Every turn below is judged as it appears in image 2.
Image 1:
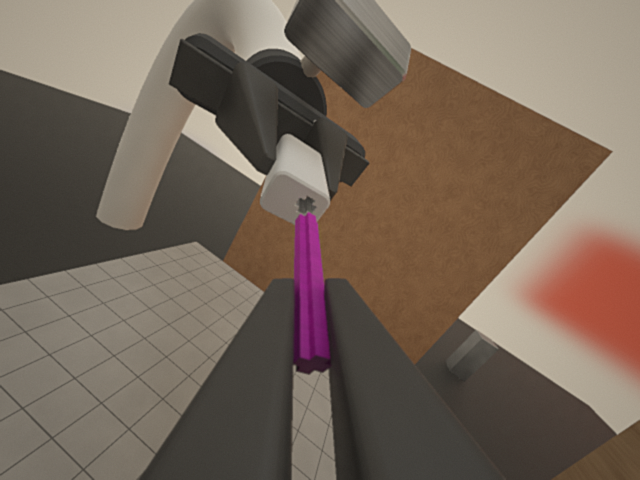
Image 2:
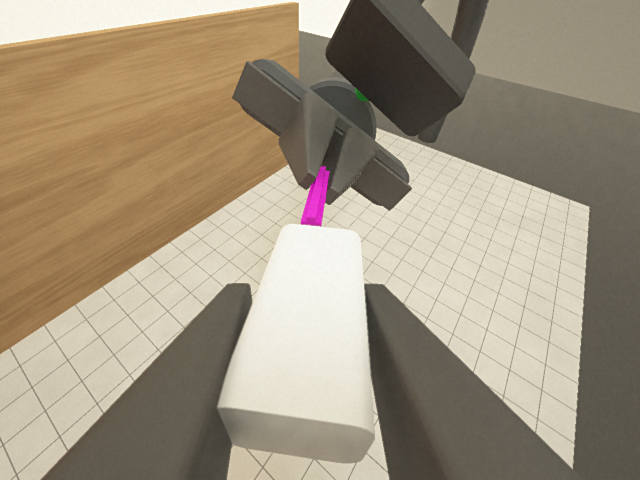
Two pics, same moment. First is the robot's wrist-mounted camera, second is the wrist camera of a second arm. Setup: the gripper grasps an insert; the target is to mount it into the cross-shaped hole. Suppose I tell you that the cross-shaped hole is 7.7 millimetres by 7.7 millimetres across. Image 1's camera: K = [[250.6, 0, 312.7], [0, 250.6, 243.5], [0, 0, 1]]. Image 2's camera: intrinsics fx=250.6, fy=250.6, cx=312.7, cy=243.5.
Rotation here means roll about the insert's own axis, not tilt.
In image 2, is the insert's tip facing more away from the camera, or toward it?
toward

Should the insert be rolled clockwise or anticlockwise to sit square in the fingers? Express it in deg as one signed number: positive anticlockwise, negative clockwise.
-31

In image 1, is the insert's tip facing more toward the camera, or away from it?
away

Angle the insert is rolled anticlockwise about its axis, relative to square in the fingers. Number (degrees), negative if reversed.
31
